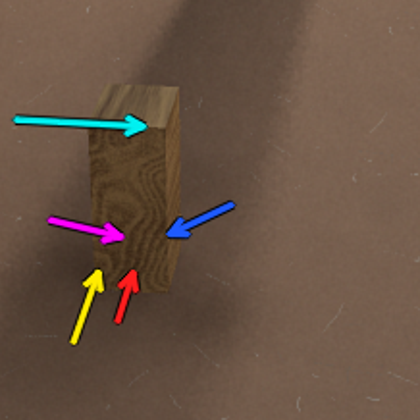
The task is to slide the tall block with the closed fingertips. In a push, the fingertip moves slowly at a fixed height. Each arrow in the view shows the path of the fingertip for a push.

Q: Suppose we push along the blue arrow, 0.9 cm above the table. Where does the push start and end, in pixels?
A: From (231, 204) to (170, 233)

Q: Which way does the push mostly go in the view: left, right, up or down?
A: left

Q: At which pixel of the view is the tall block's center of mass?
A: (136, 188)

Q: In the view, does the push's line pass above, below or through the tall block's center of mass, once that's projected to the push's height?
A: Through it

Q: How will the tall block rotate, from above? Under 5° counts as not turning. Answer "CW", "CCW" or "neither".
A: neither
